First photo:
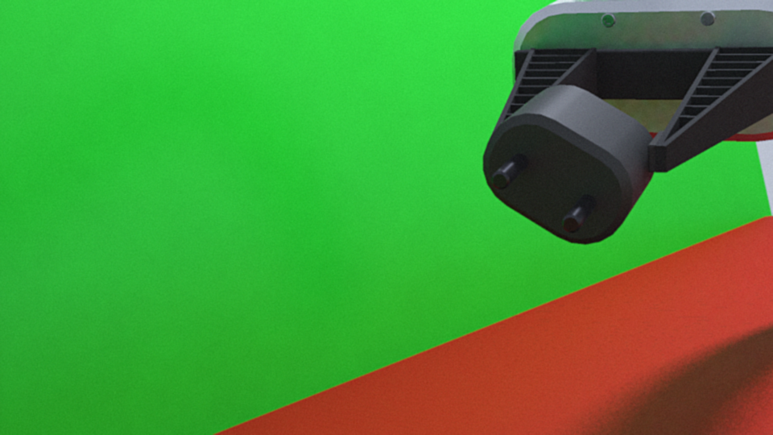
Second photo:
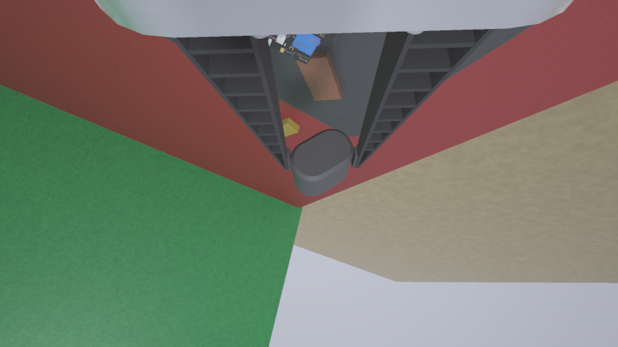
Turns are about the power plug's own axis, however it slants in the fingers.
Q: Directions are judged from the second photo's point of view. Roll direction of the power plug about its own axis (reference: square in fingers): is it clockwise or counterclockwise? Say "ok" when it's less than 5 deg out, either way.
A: Counterclockwise
